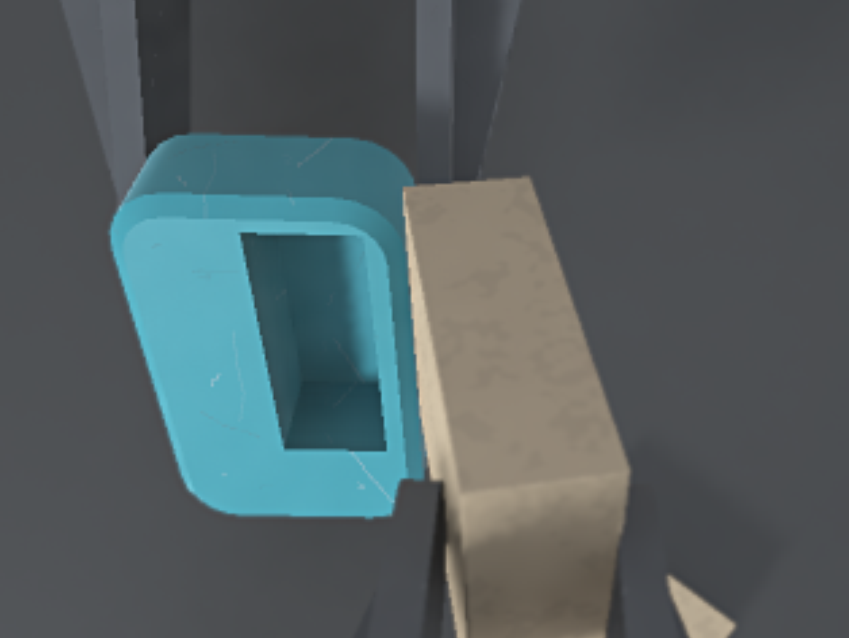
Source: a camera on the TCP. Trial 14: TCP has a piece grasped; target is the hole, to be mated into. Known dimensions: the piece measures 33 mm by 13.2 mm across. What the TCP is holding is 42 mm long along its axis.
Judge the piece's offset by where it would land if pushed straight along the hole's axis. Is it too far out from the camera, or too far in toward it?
Too far in toward the camera, 14 mm.

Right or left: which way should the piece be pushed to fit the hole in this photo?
It should be pushed to the left.

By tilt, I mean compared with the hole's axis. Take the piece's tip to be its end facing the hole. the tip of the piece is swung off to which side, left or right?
left

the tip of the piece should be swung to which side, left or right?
right
